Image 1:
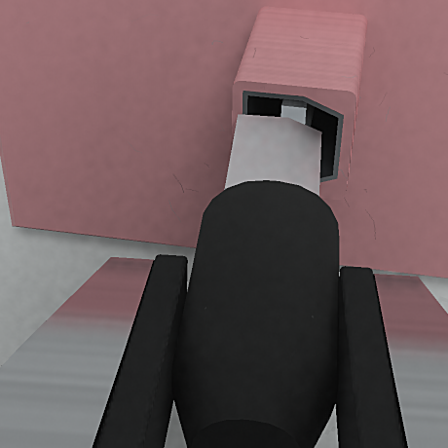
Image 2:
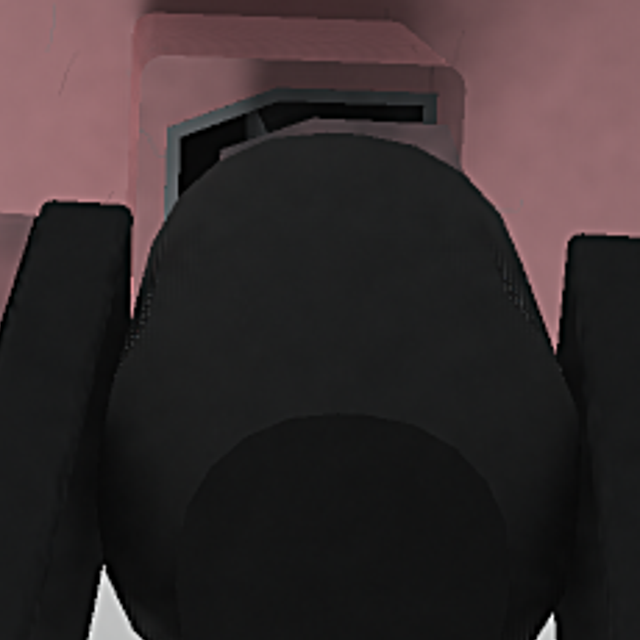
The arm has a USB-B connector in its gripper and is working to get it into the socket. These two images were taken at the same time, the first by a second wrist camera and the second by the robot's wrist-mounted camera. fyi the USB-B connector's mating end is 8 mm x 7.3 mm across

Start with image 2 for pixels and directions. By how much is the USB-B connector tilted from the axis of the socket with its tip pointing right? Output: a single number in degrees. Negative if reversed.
+5

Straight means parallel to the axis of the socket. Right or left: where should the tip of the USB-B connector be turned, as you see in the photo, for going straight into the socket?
left

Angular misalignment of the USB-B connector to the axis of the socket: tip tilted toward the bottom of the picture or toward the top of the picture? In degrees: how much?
1° up

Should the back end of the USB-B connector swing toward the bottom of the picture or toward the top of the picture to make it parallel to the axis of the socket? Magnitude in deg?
1° up

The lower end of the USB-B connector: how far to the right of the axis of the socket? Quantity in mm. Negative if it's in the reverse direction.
+0.9

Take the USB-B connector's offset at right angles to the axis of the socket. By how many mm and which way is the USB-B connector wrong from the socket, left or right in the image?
0.9 mm right

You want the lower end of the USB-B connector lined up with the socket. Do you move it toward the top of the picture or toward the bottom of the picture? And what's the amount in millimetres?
0.1 mm down
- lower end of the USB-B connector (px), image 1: [277, 155]
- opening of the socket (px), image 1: [290, 142]
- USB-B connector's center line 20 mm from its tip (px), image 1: [262, 301]
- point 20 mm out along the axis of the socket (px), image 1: [257, 286]
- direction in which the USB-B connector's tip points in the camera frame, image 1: [0.10, -0.62, 0.78]
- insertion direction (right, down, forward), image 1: [0.18, -0.63, 0.76]
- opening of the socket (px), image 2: [296, 230]
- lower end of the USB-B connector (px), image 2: [328, 238]
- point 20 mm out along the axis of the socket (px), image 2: [354, 361]
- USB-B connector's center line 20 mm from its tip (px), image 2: [335, 393]
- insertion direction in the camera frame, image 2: [-0.05, -0.17, 0.98]
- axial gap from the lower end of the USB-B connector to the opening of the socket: 2.1 mm
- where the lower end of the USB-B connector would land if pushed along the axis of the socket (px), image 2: [323, 227]
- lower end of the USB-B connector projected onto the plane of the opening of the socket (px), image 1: [281, 142]
